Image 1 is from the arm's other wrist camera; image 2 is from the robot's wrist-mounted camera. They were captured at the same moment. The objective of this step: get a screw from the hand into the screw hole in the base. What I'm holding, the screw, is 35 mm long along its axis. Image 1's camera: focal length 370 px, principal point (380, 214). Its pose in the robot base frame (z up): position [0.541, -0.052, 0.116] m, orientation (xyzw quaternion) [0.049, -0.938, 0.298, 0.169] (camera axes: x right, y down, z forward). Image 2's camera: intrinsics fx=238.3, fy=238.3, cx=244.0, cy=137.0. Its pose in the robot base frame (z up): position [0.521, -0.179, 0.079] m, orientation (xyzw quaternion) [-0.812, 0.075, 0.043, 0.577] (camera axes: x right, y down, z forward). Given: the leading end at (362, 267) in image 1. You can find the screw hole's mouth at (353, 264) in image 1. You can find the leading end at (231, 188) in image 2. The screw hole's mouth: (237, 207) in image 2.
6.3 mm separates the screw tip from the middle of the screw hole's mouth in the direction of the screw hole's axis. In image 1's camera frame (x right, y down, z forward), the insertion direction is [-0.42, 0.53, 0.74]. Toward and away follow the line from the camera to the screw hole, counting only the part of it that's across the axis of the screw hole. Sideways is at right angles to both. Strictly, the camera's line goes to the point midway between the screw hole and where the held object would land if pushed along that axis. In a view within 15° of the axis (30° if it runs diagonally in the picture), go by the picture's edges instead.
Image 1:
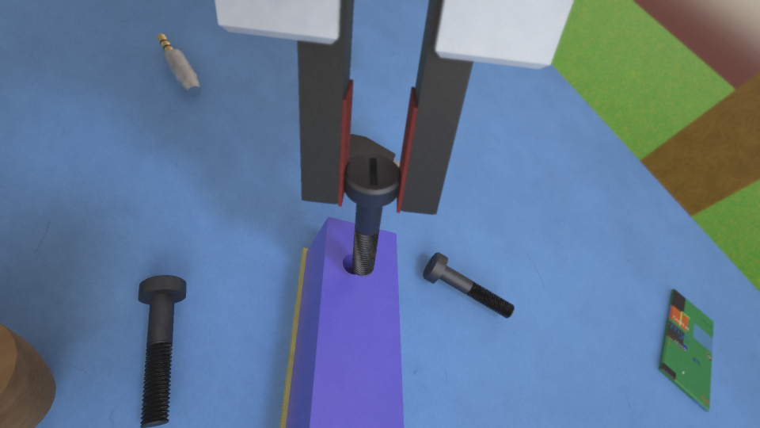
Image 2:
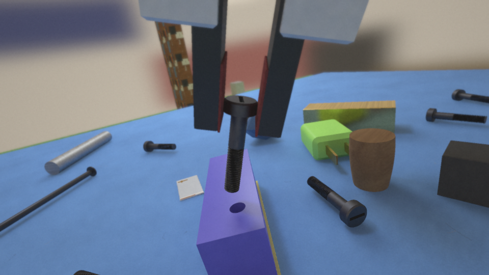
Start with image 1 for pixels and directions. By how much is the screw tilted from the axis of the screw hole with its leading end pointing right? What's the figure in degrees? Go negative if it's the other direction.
19
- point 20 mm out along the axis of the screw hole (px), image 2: (223, 161)
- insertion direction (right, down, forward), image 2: [0.24, 0.91, 0.33]
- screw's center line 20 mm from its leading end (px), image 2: (236, 141)

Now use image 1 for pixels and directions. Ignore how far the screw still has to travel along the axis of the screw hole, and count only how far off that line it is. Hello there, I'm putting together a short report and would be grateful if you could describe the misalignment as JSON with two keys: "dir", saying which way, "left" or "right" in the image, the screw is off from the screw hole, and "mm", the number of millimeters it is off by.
{"dir": "right", "mm": 3}

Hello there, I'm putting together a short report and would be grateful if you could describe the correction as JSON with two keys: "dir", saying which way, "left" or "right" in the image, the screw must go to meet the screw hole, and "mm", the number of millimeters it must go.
{"dir": "left", "mm": 3}
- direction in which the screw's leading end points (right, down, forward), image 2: [-0.11, 0.91, 0.39]
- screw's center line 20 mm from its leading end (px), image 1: (367, 220)
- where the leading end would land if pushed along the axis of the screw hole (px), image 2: (235, 202)
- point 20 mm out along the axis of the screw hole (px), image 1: (382, 229)
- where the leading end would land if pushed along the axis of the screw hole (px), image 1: (354, 276)

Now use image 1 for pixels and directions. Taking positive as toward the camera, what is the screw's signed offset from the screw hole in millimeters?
+3 mm

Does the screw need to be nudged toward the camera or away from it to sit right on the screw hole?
Away from it
